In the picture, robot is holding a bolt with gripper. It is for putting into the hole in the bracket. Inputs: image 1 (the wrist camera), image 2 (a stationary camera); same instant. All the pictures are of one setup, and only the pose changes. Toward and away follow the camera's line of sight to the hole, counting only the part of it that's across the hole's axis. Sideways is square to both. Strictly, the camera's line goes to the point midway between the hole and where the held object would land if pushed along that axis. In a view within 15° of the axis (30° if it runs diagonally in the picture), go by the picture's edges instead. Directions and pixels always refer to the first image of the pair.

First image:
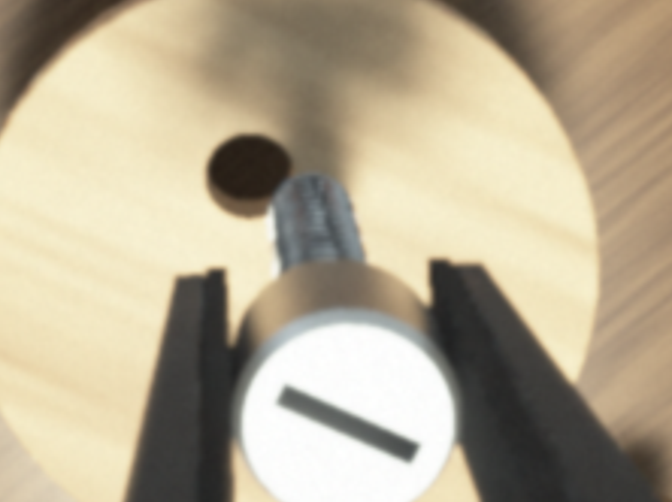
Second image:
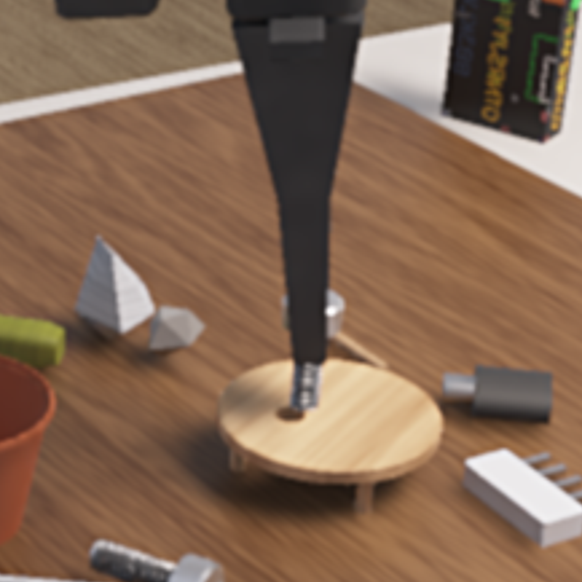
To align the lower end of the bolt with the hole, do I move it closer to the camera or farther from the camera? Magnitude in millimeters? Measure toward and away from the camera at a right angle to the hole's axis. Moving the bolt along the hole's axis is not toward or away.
closer, 5.0 mm

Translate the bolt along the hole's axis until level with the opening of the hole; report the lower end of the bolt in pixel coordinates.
(311, 211)

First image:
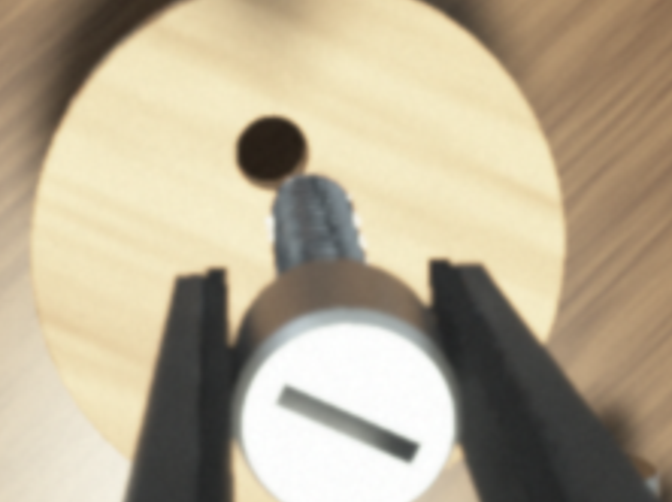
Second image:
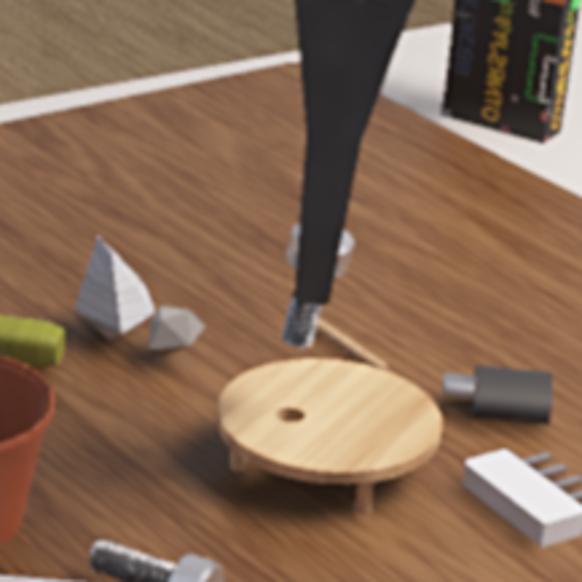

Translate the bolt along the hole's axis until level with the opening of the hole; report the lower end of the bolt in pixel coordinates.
(282, 152)

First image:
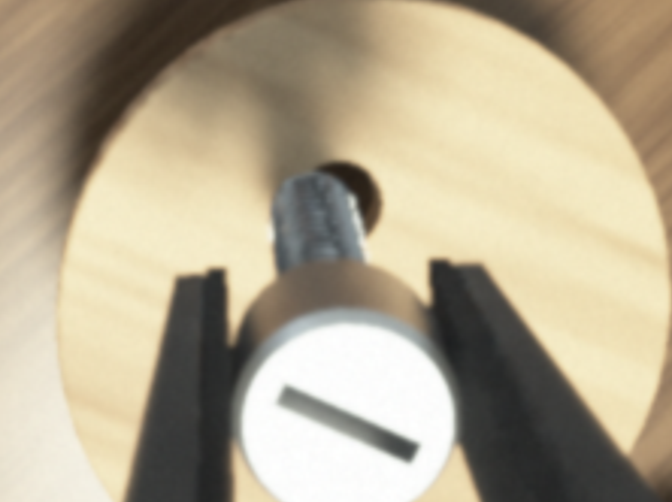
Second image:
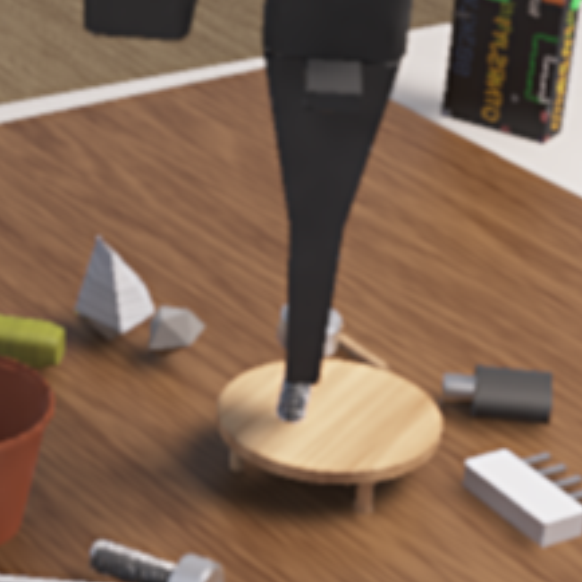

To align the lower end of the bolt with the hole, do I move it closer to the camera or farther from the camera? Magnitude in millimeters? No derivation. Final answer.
farther, 1.8 mm

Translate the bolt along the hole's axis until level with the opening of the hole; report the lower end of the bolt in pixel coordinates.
(308, 205)

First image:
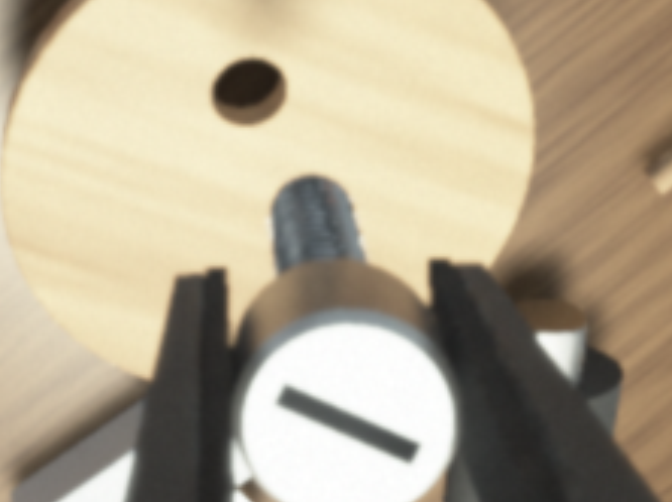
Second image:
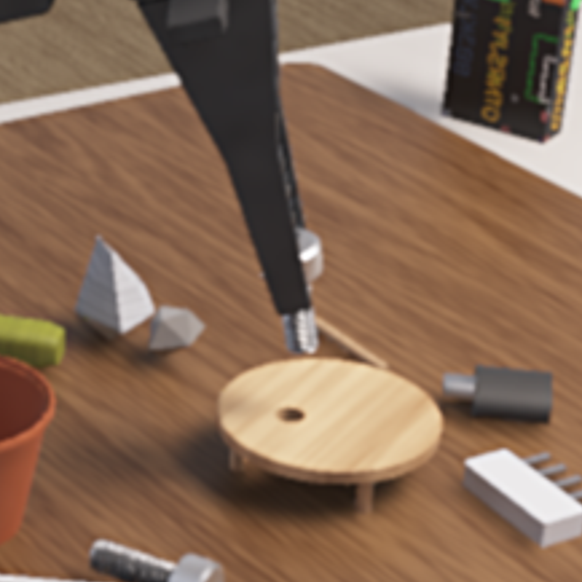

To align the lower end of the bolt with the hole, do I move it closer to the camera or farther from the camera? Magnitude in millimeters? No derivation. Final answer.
closer, 2.8 mm

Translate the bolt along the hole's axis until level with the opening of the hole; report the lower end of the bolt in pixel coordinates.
(273, 103)

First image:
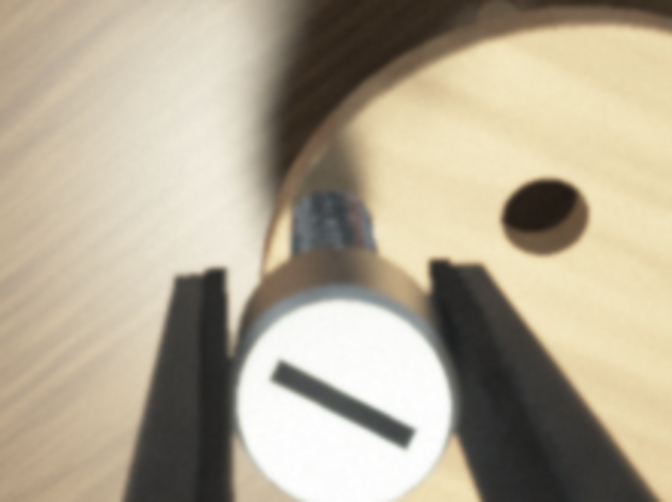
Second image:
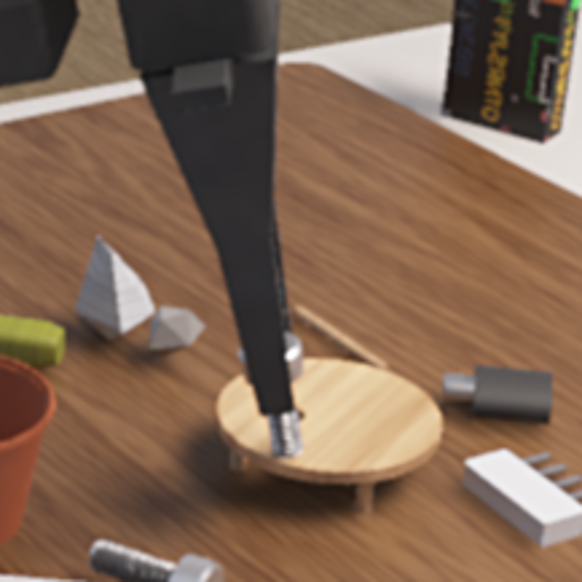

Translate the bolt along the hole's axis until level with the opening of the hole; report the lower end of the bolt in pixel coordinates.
(331, 223)

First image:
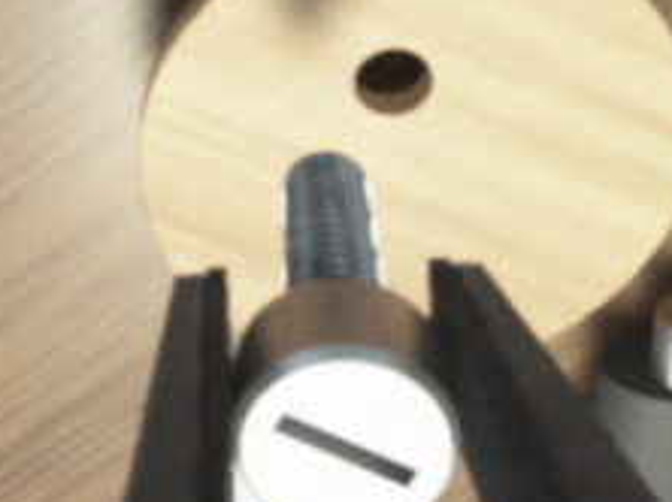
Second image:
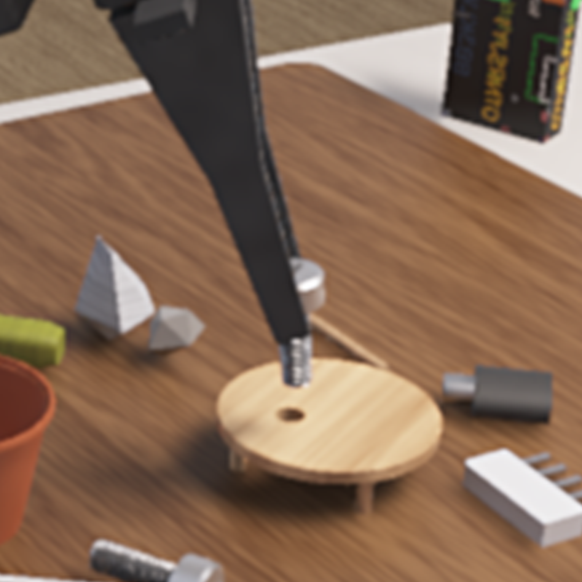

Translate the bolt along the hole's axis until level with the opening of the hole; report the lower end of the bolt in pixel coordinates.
(312, 91)
